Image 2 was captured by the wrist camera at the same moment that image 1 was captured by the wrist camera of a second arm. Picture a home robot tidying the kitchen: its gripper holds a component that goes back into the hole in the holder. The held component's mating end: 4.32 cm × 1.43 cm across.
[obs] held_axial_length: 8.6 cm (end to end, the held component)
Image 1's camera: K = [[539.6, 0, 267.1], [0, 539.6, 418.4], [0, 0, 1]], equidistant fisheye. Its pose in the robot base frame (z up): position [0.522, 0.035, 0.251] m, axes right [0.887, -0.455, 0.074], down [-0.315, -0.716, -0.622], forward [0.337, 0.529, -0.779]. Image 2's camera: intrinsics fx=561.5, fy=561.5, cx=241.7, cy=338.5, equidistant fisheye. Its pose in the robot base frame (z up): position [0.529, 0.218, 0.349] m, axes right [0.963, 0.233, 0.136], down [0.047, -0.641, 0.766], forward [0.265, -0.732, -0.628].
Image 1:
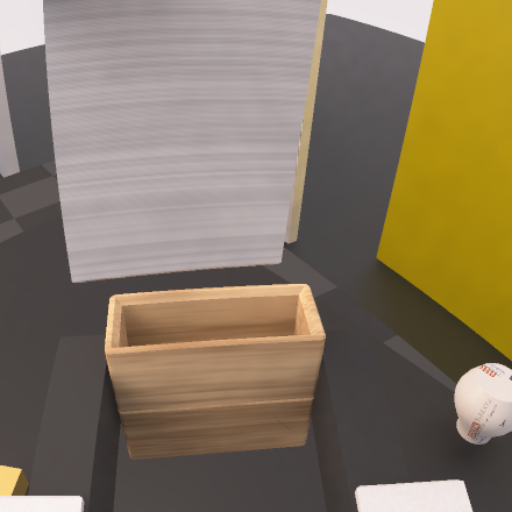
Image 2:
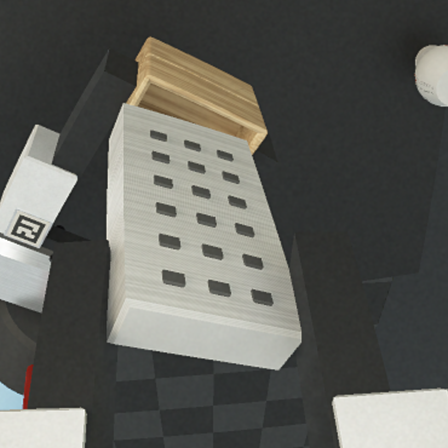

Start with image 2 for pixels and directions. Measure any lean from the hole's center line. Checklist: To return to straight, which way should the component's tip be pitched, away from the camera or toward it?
The tip should be pitched 2° away from the camera.

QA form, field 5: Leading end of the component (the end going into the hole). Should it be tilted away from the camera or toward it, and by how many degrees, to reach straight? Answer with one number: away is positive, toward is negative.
2°

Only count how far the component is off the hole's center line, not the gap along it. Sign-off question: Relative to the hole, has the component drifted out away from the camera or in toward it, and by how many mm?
In toward the camera, 5.2 mm

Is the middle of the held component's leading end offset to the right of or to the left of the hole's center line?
Left

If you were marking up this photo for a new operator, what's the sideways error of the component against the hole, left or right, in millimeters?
Left, 6.3 mm

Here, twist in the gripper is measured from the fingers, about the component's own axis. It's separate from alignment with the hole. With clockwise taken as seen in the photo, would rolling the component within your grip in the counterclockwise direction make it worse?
No

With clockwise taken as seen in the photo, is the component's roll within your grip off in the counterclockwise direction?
No

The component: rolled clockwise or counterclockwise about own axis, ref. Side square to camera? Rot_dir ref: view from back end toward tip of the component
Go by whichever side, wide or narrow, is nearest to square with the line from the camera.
Clockwise

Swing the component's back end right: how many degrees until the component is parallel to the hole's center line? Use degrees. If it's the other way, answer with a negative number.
-2

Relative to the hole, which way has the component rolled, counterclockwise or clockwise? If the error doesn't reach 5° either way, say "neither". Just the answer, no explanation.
Counterclockwise
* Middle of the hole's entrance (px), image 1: (213, 314)
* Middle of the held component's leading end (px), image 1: (174, 255)
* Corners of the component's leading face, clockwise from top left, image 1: (79, 251), (259, 235), (273, 264), (78, 282)
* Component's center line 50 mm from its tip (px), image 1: (179, 20)
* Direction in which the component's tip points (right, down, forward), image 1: [-0.11, 0.63, 0.77]
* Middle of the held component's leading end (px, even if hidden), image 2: (178, 137)
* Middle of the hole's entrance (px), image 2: (195, 126)
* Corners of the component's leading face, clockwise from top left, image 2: (125, 105), (241, 140), (226, 167), (113, 135)
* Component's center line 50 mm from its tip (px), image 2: (193, 233)
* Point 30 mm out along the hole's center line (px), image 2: (201, 170)
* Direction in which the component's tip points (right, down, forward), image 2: [-0.16, -0.77, 0.61]
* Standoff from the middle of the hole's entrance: 16.5 mm
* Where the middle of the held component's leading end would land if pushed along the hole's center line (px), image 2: (176, 115)
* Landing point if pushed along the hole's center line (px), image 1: (178, 314)
